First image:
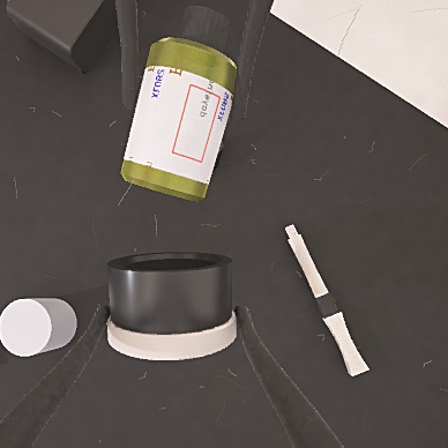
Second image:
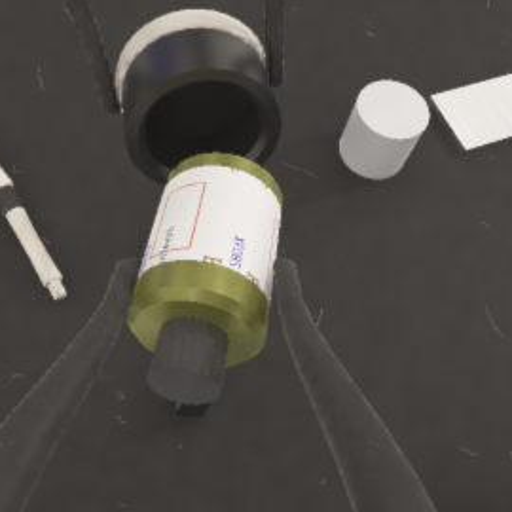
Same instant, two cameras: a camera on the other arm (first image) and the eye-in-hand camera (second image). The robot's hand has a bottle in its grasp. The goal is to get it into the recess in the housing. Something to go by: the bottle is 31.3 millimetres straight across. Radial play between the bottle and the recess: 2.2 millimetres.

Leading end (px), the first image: (161, 190)
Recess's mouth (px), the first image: (170, 260)
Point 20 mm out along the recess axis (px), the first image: (168, 207)
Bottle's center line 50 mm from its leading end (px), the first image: (200, 43)
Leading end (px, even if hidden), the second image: (224, 191)
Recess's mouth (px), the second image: (204, 135)
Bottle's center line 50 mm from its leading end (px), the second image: (190, 354)
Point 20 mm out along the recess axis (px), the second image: (214, 181)
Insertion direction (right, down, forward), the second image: [-0.16, -0.72, 0.67]
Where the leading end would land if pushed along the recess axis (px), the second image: (210, 130)
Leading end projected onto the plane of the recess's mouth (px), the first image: (164, 261)

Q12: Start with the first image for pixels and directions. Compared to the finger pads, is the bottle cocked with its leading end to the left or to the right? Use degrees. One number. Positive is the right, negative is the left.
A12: -8

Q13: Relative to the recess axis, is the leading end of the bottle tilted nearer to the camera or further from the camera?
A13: Further

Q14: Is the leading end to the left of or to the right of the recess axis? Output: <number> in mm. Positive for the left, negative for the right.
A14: 2.2

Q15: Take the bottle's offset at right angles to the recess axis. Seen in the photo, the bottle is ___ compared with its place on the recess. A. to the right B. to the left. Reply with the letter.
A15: B

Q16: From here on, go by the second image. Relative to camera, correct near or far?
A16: Far
